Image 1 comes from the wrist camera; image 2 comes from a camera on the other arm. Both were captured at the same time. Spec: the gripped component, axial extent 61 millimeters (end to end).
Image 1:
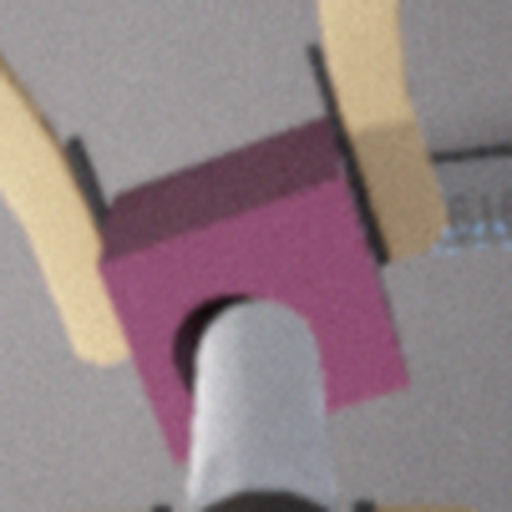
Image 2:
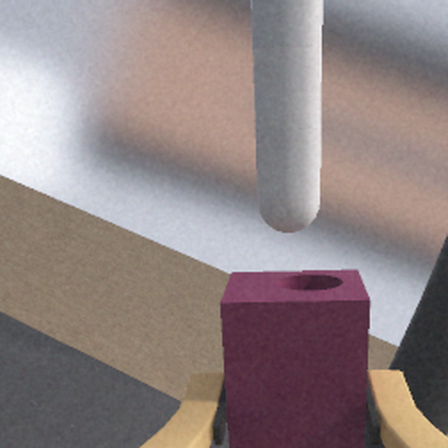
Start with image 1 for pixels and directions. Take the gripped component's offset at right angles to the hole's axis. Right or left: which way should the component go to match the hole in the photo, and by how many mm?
Left, 2.7 mm
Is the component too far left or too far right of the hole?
right
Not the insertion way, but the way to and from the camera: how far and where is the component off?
4.5 mm too close to the camera
